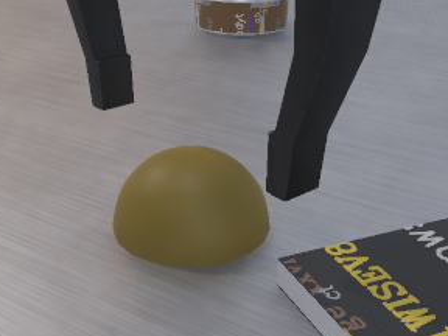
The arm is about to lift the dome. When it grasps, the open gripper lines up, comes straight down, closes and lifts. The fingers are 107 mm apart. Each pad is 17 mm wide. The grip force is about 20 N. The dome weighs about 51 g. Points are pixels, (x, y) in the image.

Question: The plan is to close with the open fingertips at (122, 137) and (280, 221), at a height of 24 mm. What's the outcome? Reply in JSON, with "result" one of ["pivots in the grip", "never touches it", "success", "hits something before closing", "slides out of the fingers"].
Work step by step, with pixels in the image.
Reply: Way in: clear.
The fingers overlap it by 10 mm from their tips.
They meet a corner or a slope.
That's too steep for friction to hold.
Answer: {"result": "slides out of the fingers"}
